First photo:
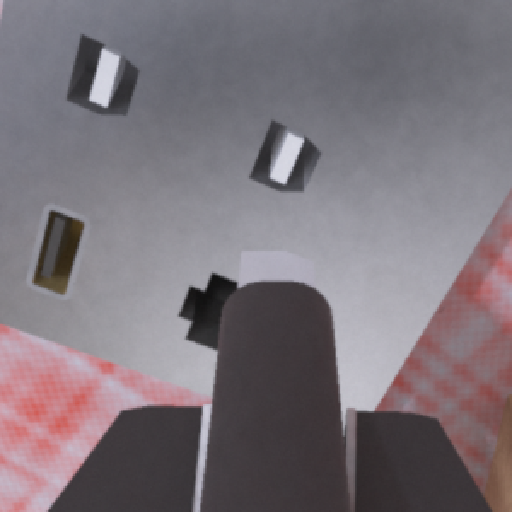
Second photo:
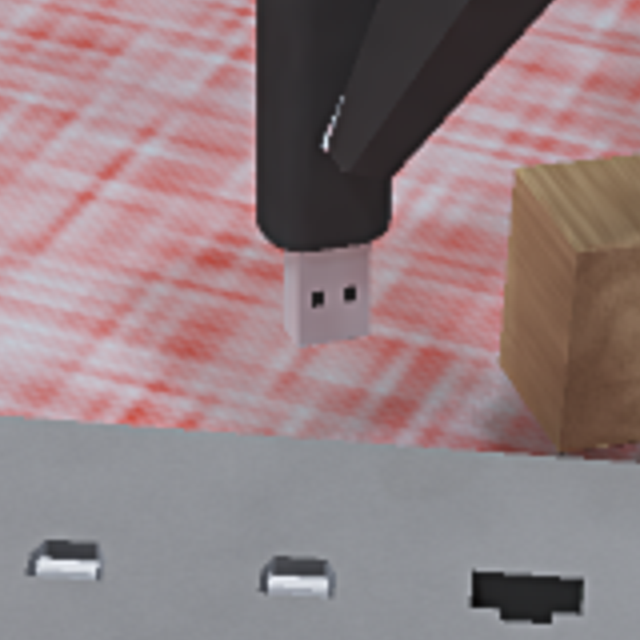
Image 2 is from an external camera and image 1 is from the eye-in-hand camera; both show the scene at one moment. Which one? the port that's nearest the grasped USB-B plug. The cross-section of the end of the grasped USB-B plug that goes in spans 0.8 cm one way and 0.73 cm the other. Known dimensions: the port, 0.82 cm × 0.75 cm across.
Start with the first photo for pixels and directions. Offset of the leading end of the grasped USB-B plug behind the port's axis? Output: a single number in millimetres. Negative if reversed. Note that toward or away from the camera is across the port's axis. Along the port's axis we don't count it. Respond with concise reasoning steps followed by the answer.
The first photo: tip at (278, 286), port at (286, 161)
The second photo: tip at (321, 327), port at (298, 576)
Let g be the gap along the axis, d the offset away from the first photo's camera, and s the offset to the right in the first photo
s ≈ -0.3 mm
In the first photo it looks 12.1 mm out along the axis: 0.36 g + 0.93 d = 12.1
In the second photo it looks 26.5 mm out along the axis: 0.84 g + 0.17 d + 0.52 s = 26.5
Solving: g = 31.6 mm, d = 0.8 mm
Final answer: +0.8

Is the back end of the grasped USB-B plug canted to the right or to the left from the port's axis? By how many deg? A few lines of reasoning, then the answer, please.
Tip at (278, 286)
30 mm back along its center line: (276, 467)
If it were straight, that would be at (268, 477)
The difference has a component of 7.3 px to the right
At about 13.05 px/mm, that's 7.3 / 13.05 = 0.6 mm
Its back end leans asin(0.6 / 30) = 1° that way, so its tip points to the left
Final answer: 1° right

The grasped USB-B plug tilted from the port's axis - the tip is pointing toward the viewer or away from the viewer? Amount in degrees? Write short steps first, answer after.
Tip at (278, 286)
30 mm back along its center line: (276, 467)
If it were straight, that would be at (268, 477)
The difference has a component of 10.5 px toward the viewer
At about 9.81 px/mm, that's 10.5 / 9.81 = 1.1 mm
Its back end leans asin(1.1 / 30) = 2° that way, so its tip points away from the viewer
Final answer: 2° away

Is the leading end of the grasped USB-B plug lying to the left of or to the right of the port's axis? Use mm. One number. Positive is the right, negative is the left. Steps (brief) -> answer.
Tip at (278, 286), port at (286, 161)
Gap along the axis ≈ 31.7 mm
Pushed straight in, it lands at (284, 167)
Its miss has a component of 2.3 px to the left
Scale that way ≈ 7.61 px/mm
Offset = 2.3 / 7.61 = 0.3 mm
Final answer: -0.3

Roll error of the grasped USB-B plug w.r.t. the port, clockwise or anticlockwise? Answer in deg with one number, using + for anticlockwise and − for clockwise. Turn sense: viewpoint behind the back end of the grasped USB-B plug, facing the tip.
+23

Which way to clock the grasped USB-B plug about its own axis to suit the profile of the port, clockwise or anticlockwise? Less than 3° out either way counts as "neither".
clockwise
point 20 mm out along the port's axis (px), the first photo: (283, 228)
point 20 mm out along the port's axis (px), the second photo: (307, 420)
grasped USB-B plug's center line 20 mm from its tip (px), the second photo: (324, 160)
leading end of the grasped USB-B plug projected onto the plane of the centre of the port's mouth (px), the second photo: (306, 576)
